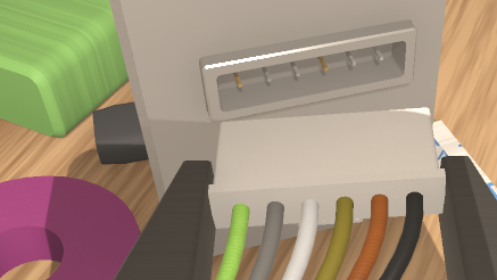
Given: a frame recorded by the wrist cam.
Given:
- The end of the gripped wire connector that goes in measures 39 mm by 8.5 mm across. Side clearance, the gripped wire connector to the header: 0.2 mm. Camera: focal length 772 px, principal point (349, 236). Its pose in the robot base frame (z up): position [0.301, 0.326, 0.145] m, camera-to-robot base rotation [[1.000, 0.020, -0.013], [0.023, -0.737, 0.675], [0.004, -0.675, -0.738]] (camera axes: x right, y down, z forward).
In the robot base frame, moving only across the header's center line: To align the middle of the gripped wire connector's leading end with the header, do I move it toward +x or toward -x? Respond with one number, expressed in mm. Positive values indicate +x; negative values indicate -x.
2

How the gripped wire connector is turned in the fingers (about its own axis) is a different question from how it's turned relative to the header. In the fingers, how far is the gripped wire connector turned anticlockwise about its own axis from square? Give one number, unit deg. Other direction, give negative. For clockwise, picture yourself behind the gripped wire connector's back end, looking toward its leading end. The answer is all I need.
4

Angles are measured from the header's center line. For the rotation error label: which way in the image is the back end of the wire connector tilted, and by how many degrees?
Left, 16°

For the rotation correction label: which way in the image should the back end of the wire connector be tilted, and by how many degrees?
Right, 16°

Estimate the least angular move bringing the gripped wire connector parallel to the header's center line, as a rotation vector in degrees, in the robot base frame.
[-1, 0, 16]

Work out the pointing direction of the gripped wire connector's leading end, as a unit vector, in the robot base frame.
[-0.06, 1.00, 0.01]

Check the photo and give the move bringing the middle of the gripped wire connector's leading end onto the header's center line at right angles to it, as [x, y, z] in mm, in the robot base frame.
[2.5, 0.9, 0.7]

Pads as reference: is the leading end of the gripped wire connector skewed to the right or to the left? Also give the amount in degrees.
0°

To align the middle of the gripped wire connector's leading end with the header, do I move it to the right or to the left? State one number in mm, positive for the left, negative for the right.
-3

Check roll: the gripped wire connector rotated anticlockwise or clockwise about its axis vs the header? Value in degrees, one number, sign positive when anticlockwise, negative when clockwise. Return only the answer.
4

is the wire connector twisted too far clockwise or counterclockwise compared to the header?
counterclockwise

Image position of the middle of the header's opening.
(314, 76)

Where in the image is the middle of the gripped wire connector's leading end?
(326, 131)

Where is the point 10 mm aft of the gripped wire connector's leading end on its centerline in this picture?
(326, 167)

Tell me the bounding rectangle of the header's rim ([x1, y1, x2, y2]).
[215, 40, 406, 112]

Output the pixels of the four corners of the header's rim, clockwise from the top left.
(215, 75), (406, 40), (404, 76), (221, 112)

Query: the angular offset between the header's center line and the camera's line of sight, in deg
39

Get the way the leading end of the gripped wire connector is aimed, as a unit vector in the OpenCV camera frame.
[-0.03, -0.75, 0.66]

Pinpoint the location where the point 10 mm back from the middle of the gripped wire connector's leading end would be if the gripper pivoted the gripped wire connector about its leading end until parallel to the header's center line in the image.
(342, 165)

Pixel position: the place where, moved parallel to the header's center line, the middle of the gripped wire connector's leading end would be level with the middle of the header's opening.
(302, 81)

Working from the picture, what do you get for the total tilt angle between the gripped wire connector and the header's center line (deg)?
16
